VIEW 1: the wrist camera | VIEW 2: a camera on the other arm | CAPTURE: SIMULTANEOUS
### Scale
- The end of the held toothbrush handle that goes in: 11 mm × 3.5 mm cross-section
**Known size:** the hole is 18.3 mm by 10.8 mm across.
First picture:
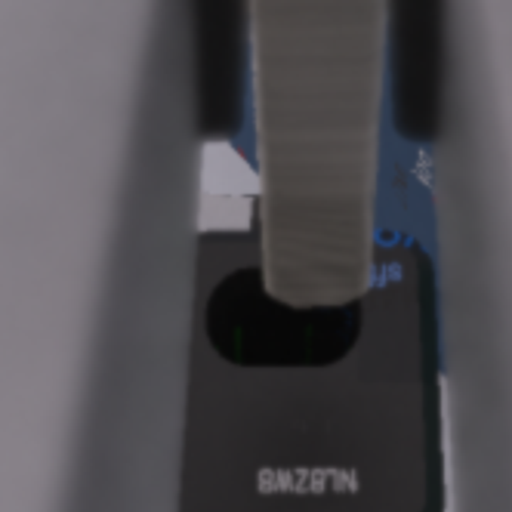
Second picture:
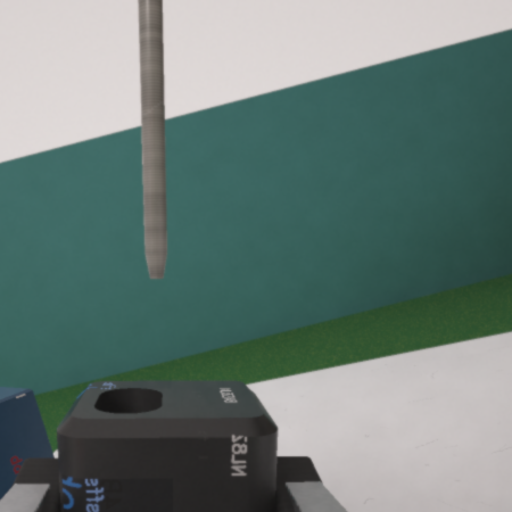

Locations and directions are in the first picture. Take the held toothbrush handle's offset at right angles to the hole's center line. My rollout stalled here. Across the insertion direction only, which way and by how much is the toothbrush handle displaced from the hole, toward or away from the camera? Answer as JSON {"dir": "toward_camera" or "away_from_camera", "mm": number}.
{"dir": "toward_camera", "mm": 5}
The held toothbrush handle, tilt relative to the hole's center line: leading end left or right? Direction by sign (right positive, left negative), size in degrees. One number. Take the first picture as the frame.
1
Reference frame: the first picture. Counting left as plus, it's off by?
-4 mm
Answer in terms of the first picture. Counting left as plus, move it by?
4 mm
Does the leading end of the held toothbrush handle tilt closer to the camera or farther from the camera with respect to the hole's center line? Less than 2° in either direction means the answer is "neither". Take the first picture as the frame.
neither
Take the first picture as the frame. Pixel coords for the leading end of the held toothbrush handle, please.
(317, 295)
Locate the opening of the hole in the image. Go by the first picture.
(283, 316)
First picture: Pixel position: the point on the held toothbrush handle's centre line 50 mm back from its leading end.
(318, 63)
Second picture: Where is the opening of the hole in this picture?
(129, 399)
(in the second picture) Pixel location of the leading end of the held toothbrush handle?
(156, 277)
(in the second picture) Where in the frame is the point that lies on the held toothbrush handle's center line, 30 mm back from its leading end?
(151, 72)
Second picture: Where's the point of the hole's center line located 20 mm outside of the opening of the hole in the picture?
(126, 275)
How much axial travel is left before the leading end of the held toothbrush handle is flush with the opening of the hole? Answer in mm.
20 mm
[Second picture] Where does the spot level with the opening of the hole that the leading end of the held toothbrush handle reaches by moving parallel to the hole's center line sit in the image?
(158, 394)
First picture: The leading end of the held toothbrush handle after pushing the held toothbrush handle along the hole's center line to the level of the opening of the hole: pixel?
(314, 360)
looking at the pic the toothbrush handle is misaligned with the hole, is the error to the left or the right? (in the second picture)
to the right
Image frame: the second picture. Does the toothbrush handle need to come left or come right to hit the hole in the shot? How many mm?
Left, 5 mm
